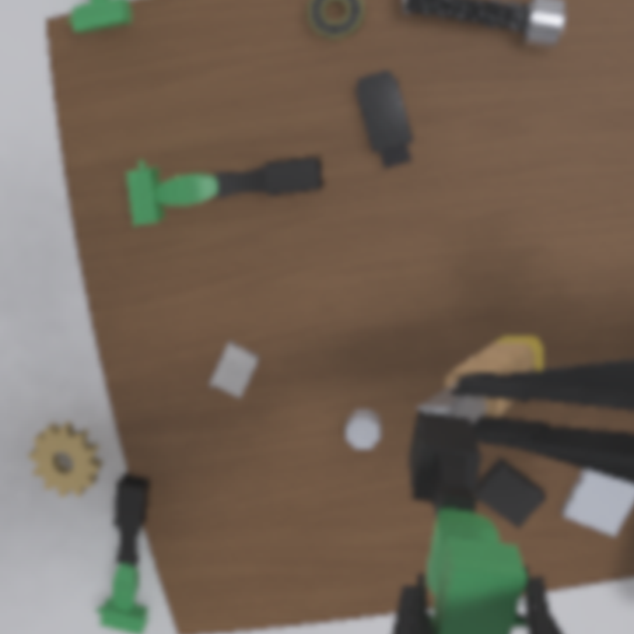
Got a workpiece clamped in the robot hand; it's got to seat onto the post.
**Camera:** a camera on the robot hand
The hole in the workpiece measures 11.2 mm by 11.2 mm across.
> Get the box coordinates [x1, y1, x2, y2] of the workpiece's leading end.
[407, 409, 472, 468]
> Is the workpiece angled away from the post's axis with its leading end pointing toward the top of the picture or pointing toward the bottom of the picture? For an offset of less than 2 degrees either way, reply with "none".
up
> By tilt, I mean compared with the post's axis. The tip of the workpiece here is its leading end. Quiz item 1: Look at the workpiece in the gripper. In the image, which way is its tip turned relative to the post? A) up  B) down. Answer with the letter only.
A
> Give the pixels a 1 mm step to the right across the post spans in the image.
3.1
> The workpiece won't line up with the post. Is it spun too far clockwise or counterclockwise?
It's spun 18° too far clockwise.
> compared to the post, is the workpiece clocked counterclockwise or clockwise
clockwise
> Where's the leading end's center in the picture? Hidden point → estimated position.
[439, 439]
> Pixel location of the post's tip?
[434, 424]
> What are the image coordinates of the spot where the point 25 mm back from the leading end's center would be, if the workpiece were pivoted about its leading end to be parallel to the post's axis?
[401, 470]
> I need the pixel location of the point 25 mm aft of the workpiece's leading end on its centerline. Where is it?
[446, 477]
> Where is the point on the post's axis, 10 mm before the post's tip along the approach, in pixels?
[420, 434]
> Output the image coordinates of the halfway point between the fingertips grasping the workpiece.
[476, 601]
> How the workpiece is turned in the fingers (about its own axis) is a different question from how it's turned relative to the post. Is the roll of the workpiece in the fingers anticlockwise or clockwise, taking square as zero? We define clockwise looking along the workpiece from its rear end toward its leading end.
clockwise
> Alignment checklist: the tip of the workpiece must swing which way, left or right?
right
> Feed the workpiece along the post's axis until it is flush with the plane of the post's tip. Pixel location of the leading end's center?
[454, 427]
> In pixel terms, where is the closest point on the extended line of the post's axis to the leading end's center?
[418, 436]
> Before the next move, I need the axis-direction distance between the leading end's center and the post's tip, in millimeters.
11.4
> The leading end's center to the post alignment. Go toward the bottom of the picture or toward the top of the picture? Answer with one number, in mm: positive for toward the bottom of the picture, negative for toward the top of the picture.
-0.3
